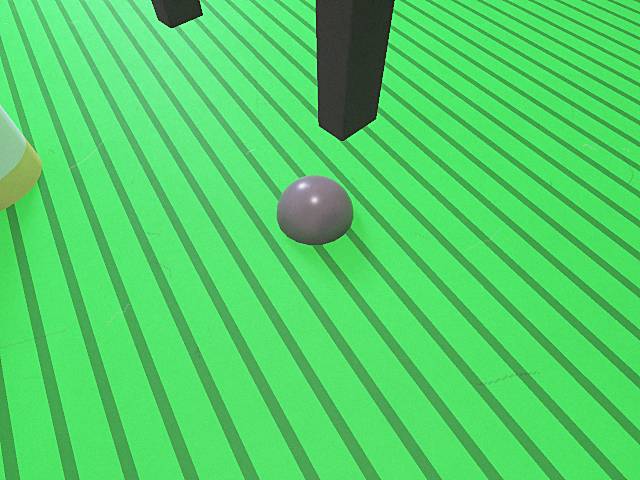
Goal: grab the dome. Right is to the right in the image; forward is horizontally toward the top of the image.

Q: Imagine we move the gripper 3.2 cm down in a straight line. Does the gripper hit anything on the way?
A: No.
